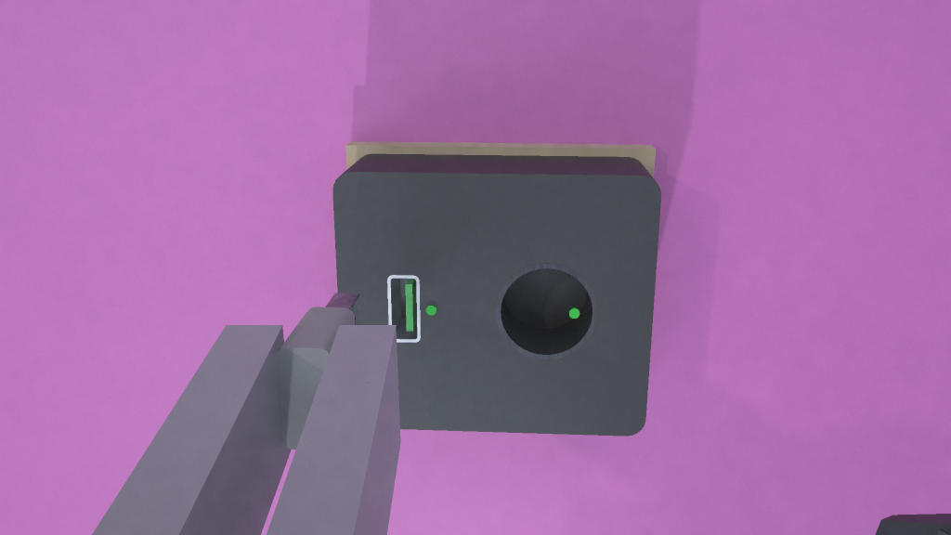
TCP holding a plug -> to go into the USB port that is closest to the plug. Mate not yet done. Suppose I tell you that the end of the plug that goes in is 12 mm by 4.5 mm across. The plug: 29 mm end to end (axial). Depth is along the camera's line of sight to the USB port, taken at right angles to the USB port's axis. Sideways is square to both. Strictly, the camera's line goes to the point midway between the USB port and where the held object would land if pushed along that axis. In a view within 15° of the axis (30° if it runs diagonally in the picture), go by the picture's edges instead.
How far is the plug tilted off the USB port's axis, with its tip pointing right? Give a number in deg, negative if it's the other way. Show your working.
Tip at (348, 325)
20 mm back along its center line: (321, 373)
If it were straight, that would be at (321, 373)
The difference has a component of 0.0 px left
At about 6.7 px/mm, that's 0.0 / 6.7 = 0.0 mm
Its rear end leans asin(0.0 / 20) = 0° that way
Answer: 0
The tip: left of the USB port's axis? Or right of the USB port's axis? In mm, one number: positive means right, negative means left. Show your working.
Tip at (348, 325), USB port at (404, 309)
Gap along the axis ≈ 15.9 mm
Pushed straight in, it lands at (365, 296)
Its miss has a component of 40.1 px left
Scale that way ≈ 5.23 px/mm
Offset = 40.1 / 5.23 = 7.7 mm
Answer: -7.7
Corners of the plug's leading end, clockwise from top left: (334, 292), (360, 293), (362, 358), (337, 357)
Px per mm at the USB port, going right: 5.2
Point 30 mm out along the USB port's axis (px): (377, 373)
